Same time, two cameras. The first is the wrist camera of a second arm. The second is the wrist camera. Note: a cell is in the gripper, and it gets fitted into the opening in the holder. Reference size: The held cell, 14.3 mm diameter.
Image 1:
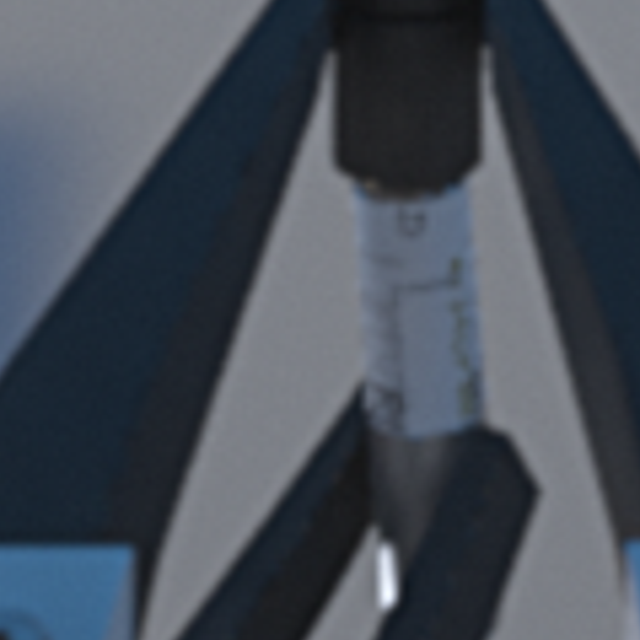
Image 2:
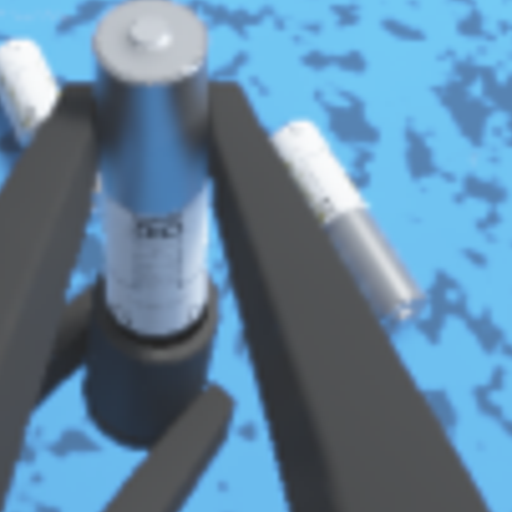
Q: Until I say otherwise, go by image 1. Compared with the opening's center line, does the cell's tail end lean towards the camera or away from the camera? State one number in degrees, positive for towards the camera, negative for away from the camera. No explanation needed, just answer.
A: 4

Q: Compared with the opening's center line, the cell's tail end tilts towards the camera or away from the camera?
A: Towards
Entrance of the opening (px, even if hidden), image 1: [407, 158]
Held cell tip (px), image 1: [410, 178]
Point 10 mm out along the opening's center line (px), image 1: [407, 241]
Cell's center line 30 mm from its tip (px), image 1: [429, 439]
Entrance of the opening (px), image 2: [156, 299]
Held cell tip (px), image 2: [155, 289]
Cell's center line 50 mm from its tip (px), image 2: [150, 37]
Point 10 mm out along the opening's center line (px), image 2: [163, 255]
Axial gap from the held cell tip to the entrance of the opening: 2.3 mm
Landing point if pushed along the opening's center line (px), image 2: [154, 298]
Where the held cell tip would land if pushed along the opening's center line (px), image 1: [410, 159]
